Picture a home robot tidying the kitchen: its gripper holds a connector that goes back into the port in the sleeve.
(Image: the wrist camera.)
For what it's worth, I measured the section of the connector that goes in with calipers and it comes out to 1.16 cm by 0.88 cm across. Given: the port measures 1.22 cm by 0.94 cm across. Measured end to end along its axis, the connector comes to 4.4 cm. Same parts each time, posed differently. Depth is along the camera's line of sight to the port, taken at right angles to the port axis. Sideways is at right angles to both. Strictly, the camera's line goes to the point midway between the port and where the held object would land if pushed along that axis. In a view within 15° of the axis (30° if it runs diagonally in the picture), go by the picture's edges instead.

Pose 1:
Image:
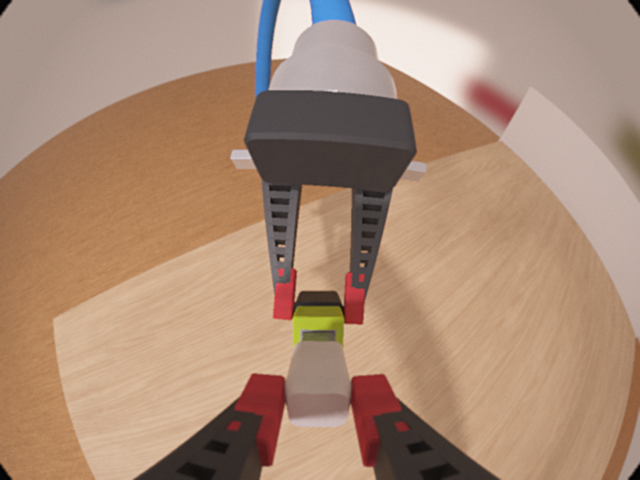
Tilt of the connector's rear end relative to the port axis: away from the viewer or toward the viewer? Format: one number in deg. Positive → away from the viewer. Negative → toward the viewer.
0
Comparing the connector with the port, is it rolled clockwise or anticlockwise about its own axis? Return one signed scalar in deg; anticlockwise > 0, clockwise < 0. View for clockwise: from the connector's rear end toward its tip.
0
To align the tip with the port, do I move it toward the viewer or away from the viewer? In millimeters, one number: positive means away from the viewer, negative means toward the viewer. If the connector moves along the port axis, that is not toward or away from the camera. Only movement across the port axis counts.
0
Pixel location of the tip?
(318,340)
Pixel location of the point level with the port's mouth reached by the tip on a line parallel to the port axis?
(318,340)
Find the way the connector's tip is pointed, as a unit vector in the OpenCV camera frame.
[0.00, 0.01, 1.00]

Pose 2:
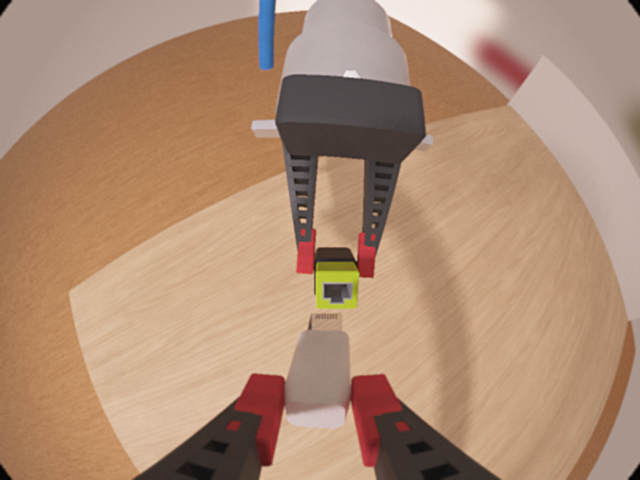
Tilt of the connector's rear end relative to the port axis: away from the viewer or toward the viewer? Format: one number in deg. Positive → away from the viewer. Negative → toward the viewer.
2
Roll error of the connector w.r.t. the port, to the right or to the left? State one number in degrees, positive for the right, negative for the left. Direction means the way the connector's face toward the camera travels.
-2
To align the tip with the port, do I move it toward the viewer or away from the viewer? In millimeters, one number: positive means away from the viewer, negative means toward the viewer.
-2
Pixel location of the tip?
(327,320)
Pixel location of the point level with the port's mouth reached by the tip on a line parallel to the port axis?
(326,295)
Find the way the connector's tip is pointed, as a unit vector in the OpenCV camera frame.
[0.09, -0.23, 0.97]

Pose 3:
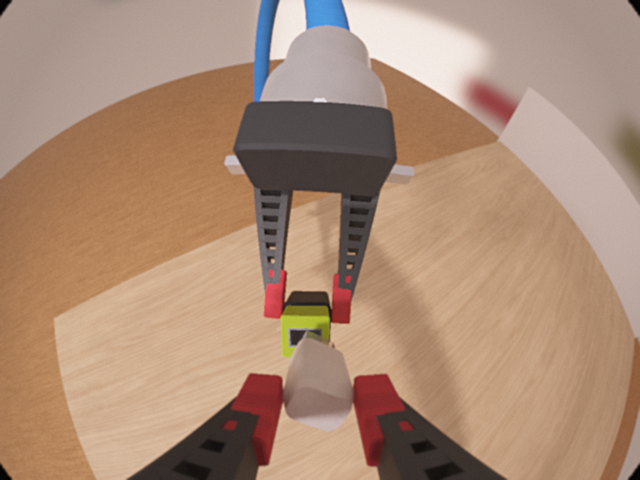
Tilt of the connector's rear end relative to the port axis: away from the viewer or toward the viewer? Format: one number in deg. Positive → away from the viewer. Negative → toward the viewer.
-2
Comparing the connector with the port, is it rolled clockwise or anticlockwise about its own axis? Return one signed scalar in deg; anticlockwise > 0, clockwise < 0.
-26
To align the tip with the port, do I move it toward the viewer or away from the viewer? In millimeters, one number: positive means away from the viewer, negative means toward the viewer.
0
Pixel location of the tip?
(316,342)
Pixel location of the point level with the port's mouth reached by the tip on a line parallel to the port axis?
(316,337)
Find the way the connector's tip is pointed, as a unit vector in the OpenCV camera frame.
[-0.02, 0.05, 1.00]

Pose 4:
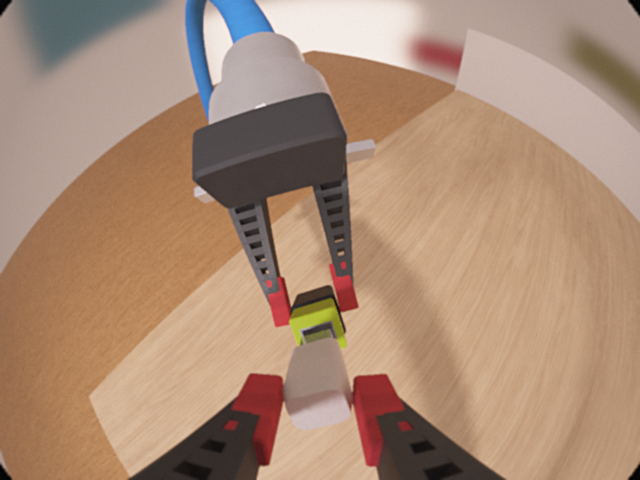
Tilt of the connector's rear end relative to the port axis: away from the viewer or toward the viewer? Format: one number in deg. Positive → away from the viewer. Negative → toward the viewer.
0
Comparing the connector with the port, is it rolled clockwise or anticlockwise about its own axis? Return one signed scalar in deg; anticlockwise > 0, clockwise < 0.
0
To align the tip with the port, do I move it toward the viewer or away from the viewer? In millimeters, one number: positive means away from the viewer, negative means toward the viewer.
0
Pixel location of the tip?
(318,340)
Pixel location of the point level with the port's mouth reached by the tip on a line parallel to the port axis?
(318,335)
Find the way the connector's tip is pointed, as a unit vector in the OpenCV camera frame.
[-0.01, 0.01, 1.00]

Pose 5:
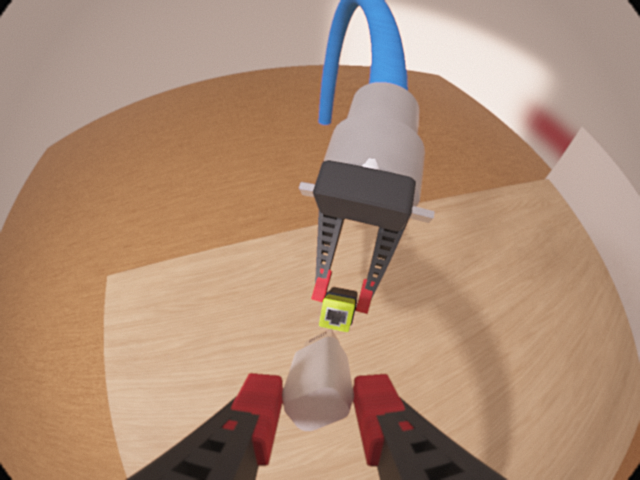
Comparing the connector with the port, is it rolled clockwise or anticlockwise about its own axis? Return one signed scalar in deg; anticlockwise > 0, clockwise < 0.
40
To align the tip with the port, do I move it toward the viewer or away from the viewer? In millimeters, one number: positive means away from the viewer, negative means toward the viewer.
5
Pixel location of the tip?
(322,341)
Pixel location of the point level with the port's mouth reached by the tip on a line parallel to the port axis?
(338,307)
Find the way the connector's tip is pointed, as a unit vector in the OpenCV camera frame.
[0.04, 0.03, 1.00]

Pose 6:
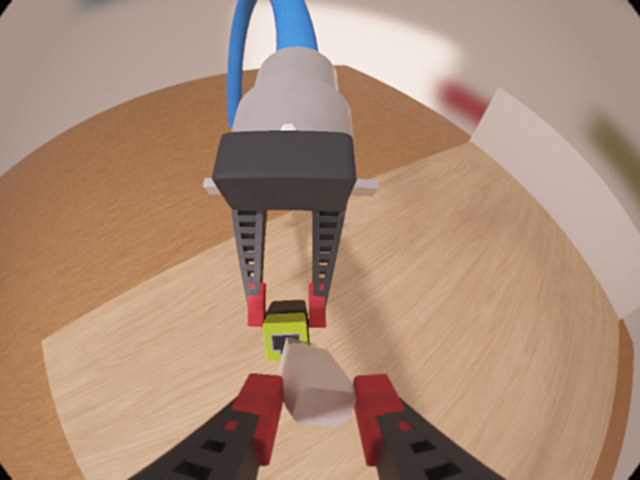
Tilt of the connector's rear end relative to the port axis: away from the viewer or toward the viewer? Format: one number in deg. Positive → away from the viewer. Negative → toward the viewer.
-3
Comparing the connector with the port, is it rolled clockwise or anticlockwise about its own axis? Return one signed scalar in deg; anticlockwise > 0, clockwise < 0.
-19
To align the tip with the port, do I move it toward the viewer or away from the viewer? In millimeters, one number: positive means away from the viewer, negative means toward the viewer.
4
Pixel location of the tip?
(299,347)
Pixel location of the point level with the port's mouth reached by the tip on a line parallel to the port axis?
(298,334)
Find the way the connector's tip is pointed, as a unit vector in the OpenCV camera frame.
[-0.21, 0.10, 0.97]

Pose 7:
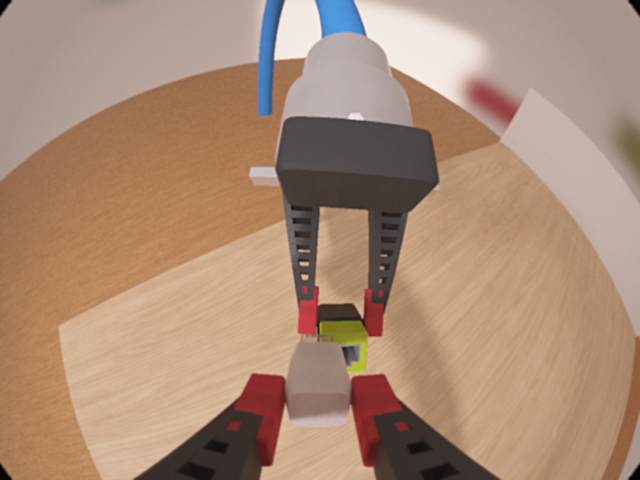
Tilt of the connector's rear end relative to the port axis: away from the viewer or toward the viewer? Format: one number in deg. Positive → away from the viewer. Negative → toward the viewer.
-1
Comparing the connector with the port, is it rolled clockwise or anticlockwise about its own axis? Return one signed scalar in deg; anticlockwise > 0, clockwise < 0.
0
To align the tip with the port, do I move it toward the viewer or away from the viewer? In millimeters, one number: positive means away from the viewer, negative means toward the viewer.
9
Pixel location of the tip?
(316,341)
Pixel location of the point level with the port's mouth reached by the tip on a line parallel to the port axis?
(316,336)
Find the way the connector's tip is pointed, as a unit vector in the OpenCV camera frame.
[-0.02, 0.03, 1.00]
